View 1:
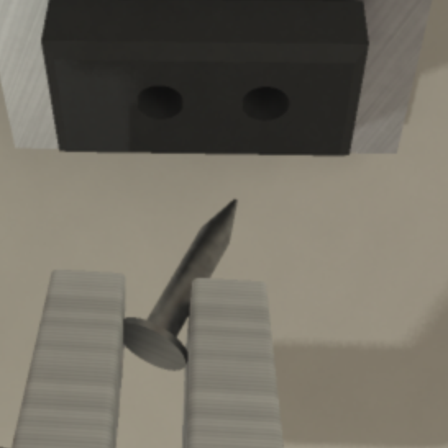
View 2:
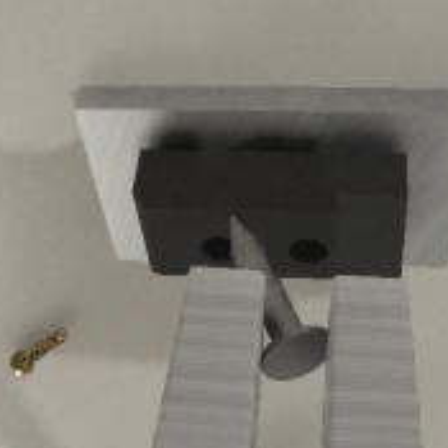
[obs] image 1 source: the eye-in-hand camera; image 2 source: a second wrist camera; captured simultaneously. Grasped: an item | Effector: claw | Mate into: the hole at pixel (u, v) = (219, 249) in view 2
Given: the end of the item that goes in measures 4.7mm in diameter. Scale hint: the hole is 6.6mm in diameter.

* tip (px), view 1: (235, 200)
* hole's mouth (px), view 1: (265, 104)
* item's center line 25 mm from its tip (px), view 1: (156, 336)
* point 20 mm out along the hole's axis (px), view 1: (268, 217)
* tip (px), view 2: (231, 217)
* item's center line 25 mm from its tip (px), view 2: (293, 346)
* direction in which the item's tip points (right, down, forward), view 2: [-0.38, -0.67, 0.64]
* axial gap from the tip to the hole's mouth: 5 mm
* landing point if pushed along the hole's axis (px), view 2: (234, 191)
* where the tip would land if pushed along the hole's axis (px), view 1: (235, 174)
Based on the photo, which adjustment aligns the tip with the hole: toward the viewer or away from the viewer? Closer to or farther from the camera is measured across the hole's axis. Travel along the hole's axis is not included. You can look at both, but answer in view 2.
away
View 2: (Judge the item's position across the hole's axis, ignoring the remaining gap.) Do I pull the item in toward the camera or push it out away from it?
Push it out away from the camera, 15 mm.
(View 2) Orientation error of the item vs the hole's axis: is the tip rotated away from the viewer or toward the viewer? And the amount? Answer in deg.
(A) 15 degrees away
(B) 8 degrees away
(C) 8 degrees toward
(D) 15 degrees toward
B
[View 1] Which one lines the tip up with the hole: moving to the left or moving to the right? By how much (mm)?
right, 4 mm
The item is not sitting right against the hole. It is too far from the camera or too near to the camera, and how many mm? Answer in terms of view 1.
Too far from the camera, by 15 mm.
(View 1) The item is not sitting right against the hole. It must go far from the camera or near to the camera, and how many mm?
Near to the camera, by 15 mm.
